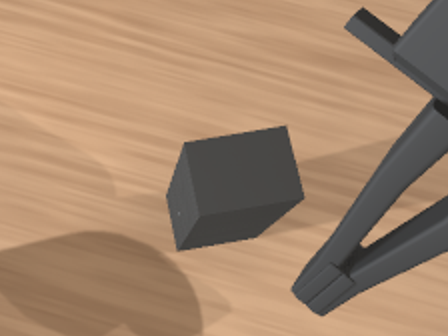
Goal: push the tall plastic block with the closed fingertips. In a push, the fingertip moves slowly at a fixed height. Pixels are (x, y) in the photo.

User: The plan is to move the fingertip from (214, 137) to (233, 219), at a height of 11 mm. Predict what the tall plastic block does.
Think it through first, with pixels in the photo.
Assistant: In the photo, it goes mostly down.
The center of mass is at (224, 196). Projected to the push's height, it's at (213, 212).
The push's line passes right of the center of mass.
Pushing down, right of the center of mass, turns it clockwise.
Answer: It slides, and turns clockwise by about 55° (seen from above).
